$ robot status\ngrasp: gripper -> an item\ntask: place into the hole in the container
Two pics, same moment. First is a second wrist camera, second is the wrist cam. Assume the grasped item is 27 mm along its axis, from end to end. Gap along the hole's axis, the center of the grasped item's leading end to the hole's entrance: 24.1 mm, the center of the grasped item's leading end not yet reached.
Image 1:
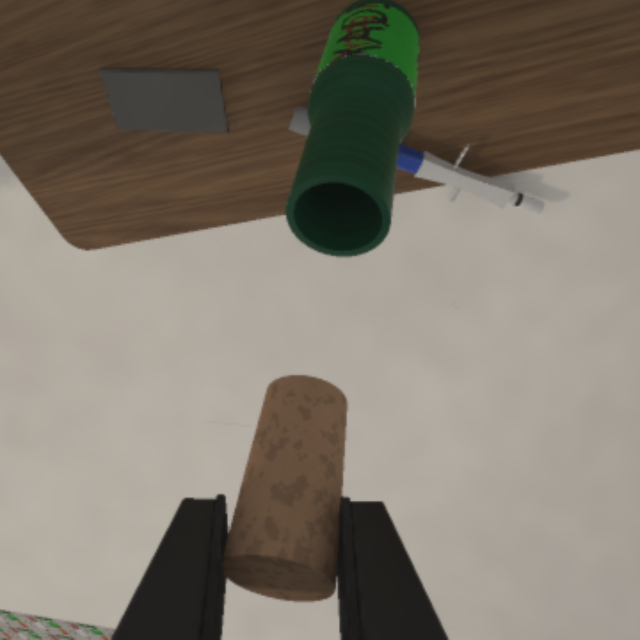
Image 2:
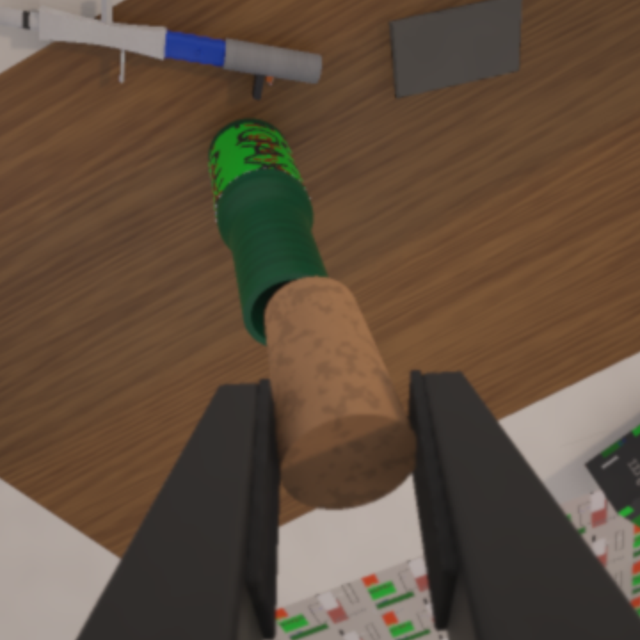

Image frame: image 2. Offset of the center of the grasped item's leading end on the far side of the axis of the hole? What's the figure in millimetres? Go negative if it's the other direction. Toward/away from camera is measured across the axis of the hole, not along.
-18

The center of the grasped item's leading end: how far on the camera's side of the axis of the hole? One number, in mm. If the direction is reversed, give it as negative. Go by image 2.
18

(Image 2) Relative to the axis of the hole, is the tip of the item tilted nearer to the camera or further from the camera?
Further

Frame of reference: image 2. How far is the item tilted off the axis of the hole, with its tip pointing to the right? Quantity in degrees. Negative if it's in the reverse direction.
1
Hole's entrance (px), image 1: (337, 218)
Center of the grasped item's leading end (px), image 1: (306, 399)
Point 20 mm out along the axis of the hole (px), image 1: (319, 304)
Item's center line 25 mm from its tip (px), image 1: (279, 565)
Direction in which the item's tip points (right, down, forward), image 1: [0.17, -0.65, 0.74]
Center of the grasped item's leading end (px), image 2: (311, 315)
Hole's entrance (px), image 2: (291, 312)
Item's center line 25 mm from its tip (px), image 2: (347, 452)
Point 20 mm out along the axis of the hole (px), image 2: (310, 387)
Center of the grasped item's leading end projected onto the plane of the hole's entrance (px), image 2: (284, 229)
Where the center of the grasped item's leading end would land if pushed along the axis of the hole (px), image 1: (328, 290)
